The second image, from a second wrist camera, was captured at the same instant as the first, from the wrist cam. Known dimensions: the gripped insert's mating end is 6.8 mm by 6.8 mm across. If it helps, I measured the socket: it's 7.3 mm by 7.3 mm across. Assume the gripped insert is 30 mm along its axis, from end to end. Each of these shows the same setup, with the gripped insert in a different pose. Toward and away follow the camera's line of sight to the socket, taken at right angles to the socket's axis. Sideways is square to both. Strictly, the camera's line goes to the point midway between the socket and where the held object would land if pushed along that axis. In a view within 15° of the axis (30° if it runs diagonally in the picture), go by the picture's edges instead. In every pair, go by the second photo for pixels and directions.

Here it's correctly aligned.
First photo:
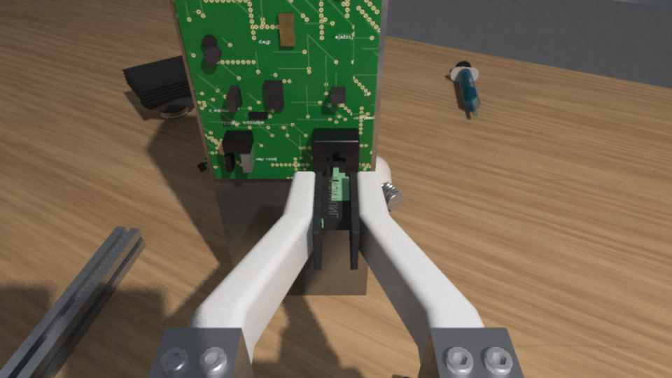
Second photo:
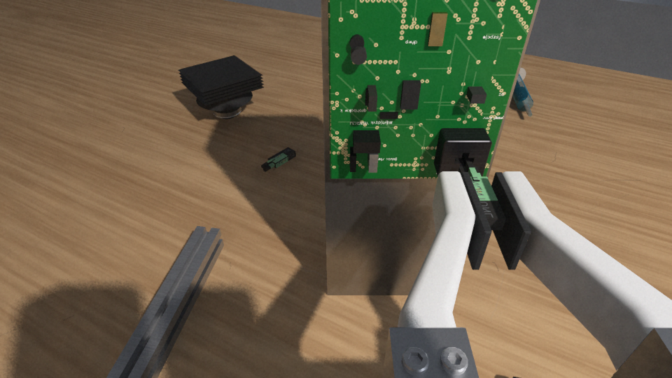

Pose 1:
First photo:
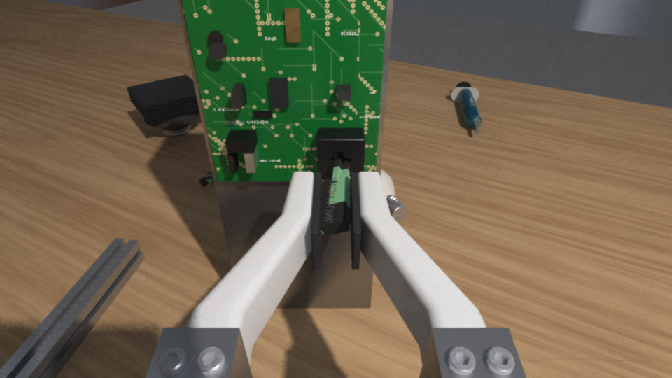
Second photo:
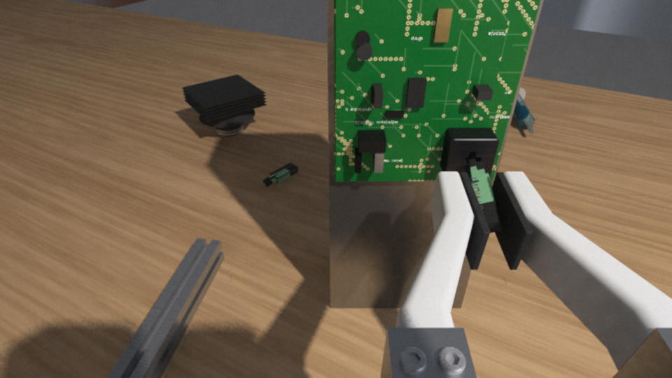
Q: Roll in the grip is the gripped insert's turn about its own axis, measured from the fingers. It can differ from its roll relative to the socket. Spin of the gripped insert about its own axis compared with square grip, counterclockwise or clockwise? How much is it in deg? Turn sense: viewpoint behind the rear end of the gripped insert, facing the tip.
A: 25.7 deg counterclockwise

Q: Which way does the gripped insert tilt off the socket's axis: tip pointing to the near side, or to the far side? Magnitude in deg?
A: 7.3 deg to the near side

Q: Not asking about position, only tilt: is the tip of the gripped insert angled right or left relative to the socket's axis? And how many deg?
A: 10.7 deg right
